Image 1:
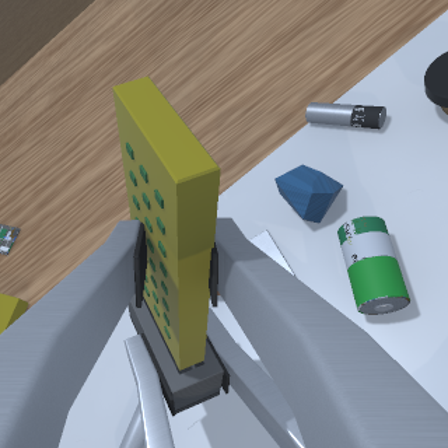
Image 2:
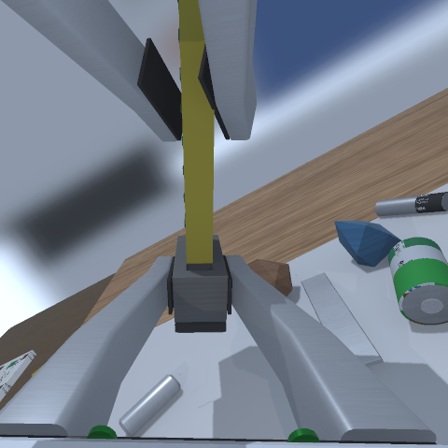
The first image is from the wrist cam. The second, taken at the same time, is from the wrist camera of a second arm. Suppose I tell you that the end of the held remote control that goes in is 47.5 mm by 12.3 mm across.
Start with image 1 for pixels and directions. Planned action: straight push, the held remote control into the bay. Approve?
Yes. It's lined up and straight, so push it straight in.
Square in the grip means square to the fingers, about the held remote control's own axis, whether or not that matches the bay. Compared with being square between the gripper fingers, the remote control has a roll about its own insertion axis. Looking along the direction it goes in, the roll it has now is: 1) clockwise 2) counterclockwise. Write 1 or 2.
2
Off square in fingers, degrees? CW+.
-24°
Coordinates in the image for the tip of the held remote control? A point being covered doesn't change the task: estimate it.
[170, 323]
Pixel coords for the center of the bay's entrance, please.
[170, 326]
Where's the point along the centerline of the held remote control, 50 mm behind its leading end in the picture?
[167, 263]
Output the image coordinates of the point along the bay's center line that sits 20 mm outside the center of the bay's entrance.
[169, 306]
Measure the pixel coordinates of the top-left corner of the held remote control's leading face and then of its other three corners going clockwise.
[142, 291], [162, 283], [202, 360], [180, 369]
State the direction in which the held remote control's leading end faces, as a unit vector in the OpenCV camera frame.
[0.08, 0.61, 0.79]
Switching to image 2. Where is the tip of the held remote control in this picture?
[198, 246]
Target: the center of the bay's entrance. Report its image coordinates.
[198, 252]
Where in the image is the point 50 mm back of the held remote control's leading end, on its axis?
[197, 146]
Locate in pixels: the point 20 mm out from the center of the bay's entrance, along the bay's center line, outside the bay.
[198, 216]
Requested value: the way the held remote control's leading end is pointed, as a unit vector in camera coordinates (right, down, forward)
[0.03, 0.89, 0.45]
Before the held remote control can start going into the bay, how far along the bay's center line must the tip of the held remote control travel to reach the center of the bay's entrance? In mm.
3.2 mm
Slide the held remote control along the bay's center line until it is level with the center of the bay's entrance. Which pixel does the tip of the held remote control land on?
[198, 252]
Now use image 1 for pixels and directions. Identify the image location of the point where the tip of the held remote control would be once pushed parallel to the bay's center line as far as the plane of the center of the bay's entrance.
[170, 326]
